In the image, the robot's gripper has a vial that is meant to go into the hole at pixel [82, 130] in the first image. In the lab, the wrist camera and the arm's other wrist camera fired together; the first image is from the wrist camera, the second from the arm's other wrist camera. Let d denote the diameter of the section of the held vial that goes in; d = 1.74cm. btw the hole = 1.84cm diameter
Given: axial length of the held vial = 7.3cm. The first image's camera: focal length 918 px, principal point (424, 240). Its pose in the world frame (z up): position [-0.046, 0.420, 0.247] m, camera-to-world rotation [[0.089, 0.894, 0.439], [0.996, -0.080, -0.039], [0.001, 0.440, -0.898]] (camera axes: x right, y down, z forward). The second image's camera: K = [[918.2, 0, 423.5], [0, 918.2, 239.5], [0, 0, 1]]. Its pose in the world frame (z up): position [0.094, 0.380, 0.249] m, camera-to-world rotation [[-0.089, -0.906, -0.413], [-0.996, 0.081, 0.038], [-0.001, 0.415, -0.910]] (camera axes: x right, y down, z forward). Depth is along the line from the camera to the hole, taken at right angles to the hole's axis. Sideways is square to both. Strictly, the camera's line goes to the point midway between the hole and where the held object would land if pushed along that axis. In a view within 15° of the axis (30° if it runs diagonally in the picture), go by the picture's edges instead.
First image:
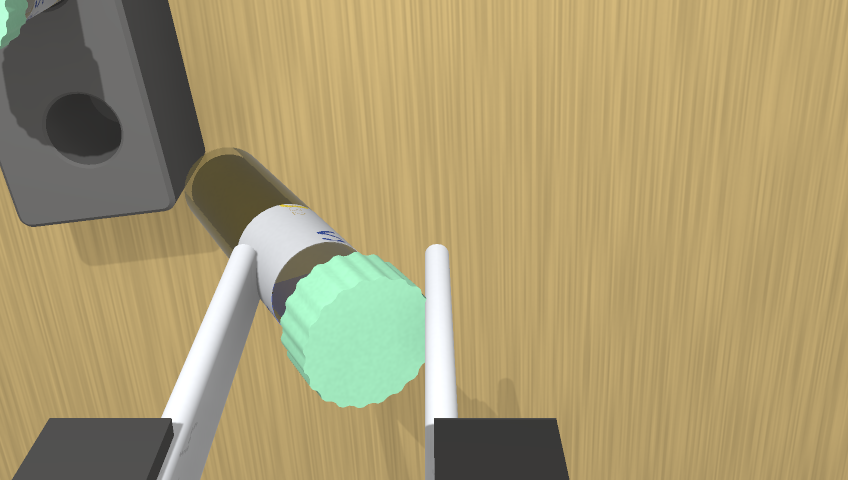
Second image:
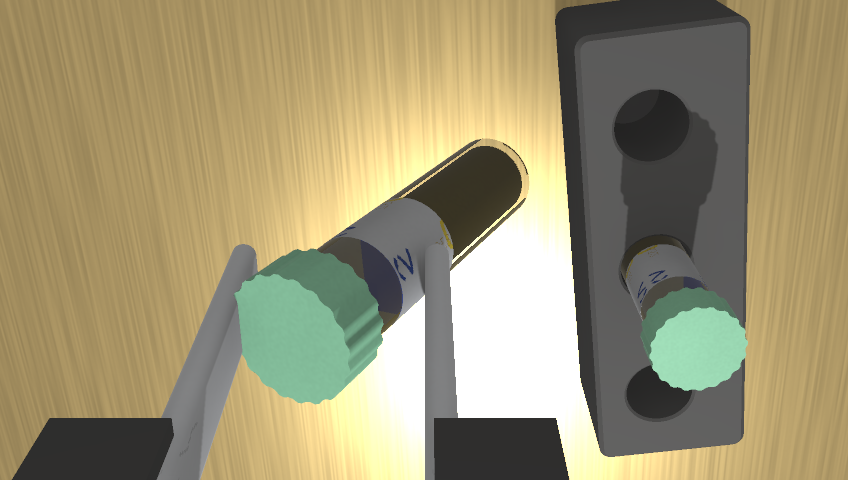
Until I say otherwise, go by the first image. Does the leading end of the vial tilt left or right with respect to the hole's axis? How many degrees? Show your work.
Leading end at (224, 185)
50 mm back along its center line: (312, 280)
If it were straight, that would be at (164, 304)
The difference has a component of 142.7 px right
At about 6.05 px/mm, that's 142.7 / 6.05 = 23.6 mm
Its tail end leans asin(23.6 / 50) = 28° that way, so its leading end points left
Answer: Left, 28°
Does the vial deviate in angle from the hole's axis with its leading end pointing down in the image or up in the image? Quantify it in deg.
Down, 1°
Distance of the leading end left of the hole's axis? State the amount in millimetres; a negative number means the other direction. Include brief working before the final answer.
Leading end at (224, 185), hole at (82, 130)
Gap along the axis ≈ 34.6 mm
Pushed straight in, it lands at (251, 130)
Its miss has a component of 168.7 px right
Scale that way ≈ 4.08 px/mm
Offset = 168.7 / 4.08 = 41.3 mm
Answer: -41.3
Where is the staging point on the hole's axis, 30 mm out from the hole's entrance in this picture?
(36, 177)
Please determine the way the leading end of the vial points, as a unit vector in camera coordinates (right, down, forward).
[-0.47, -0.37, 0.80]
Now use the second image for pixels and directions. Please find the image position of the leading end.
(492, 176)
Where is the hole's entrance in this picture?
(652, 126)
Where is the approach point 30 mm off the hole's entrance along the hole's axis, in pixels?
(683, 169)
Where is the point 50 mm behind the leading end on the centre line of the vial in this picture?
(369, 275)
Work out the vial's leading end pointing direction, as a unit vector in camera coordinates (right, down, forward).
[0.47, -0.39, 0.79]
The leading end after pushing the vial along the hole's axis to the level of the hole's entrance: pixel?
(483, 126)
